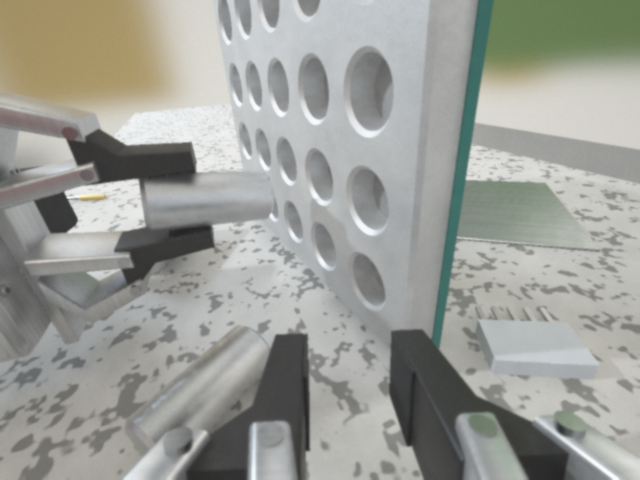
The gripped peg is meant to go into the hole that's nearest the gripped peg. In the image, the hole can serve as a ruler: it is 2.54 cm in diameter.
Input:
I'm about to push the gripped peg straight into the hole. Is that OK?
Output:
No. Swing the gripped peg's tail end 9° toward the bottom of the picture and 3° further from the camera, pivoting on its leading end. Shift the gripped peg 2.3 mm toward the top of the picture and 13.2 mm nearer to the camera. Then push it straight in.
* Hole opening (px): [318, 177]
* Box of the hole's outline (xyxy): [306, 151, 331, 202]
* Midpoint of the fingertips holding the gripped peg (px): [203, 195]
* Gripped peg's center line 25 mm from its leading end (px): [215, 198]
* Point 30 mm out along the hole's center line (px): [261, 190]
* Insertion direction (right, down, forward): [0.87, -0.28, 0.40]
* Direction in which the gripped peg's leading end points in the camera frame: [0.87, -0.13, 0.48]
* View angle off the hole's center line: 64°
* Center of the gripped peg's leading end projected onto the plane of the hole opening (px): [308, 184]
